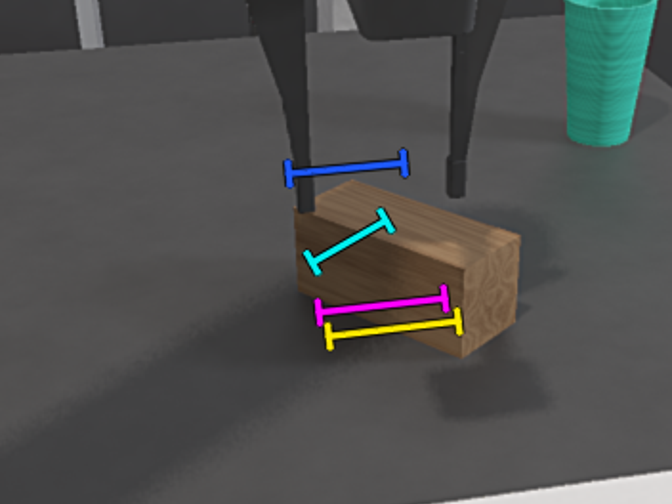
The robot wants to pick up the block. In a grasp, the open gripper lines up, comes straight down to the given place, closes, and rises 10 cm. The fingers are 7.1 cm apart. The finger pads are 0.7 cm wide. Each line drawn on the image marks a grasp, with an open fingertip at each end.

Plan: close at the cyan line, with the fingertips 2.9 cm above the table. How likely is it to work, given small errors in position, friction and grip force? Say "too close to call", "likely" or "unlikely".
likely
